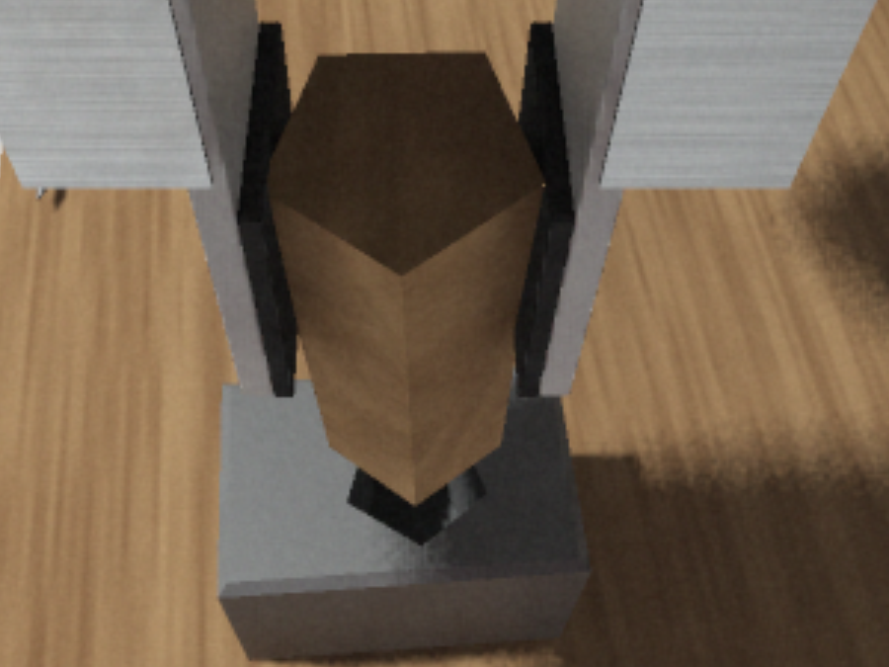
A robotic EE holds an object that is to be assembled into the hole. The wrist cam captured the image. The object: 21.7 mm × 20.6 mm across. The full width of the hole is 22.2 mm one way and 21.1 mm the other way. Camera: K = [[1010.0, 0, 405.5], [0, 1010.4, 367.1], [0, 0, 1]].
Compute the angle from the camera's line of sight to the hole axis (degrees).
24 degrees
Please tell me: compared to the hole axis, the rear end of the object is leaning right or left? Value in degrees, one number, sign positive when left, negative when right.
1
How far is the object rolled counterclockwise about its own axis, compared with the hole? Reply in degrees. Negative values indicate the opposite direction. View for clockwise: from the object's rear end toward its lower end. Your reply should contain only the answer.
-4
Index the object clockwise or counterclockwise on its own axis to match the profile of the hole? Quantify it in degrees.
Counterclockwise, 4 degrees
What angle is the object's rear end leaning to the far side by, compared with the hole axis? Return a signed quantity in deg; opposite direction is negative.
-6
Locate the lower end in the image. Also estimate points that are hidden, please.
x=414, y=420
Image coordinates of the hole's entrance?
x=415, y=476
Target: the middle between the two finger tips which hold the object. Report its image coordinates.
x=405, y=304
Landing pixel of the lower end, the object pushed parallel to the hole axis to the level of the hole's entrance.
x=412, y=514
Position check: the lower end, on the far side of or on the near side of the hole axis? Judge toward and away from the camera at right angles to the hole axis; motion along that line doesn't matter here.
Near side
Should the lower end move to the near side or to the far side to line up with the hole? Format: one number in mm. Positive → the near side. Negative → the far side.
-6.5
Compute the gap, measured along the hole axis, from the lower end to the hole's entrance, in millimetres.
31.8 mm
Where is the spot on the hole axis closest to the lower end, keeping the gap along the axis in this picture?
x=418, y=376
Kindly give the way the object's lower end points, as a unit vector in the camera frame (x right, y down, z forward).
[0.03, 0.41, 0.91]
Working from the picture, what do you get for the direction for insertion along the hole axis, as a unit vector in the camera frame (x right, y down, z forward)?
[0.00, 0.51, 0.86]
